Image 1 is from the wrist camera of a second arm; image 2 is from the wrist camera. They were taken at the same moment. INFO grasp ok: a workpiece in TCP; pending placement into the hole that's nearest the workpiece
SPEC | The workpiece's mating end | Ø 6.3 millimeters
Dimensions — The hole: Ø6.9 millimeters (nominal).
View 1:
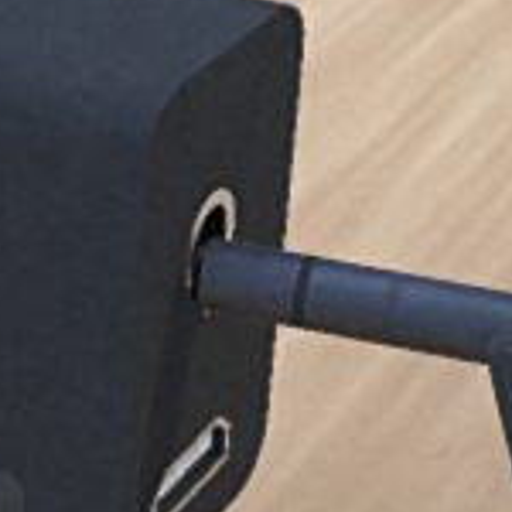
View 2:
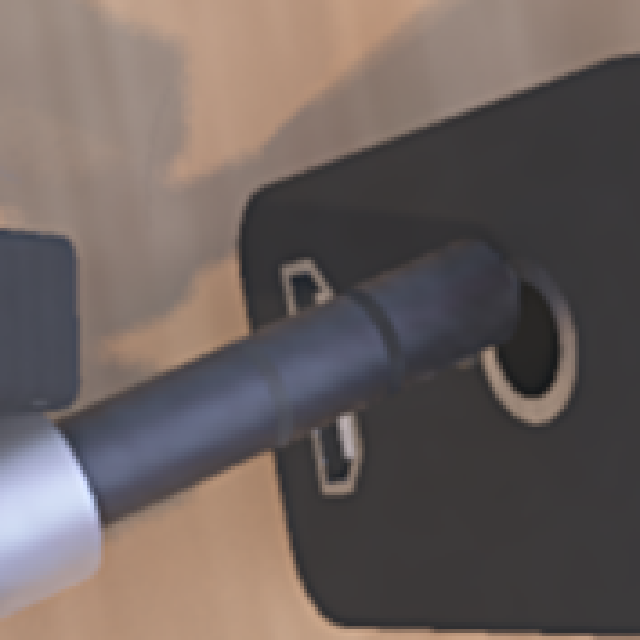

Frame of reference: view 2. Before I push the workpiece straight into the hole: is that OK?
Not yet. Tilt the workpiece's tail end 12° toward the top of the picture, pivoting on its tip. Move the workpiece 3.4 mm toward the bottom of the picture and 1.2 mm nearer to the camera. Then push it straight in.
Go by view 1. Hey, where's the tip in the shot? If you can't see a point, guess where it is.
(197, 271)
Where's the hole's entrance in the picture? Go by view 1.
(209, 241)
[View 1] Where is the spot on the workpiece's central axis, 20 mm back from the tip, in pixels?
(430, 315)
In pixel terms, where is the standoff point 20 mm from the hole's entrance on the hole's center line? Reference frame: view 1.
(426, 306)
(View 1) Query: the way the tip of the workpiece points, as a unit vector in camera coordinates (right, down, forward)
[-0.94, -0.18, 0.28]
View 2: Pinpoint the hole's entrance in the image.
(526, 340)
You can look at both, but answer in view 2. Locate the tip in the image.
(495, 285)
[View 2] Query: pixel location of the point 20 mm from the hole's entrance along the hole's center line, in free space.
(216, 402)
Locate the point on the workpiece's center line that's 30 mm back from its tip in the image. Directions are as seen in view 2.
(49, 487)
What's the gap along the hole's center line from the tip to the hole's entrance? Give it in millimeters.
0.6 mm
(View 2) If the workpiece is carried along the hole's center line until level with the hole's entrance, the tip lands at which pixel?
(504, 283)
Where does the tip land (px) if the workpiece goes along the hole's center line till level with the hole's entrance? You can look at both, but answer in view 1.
(190, 269)
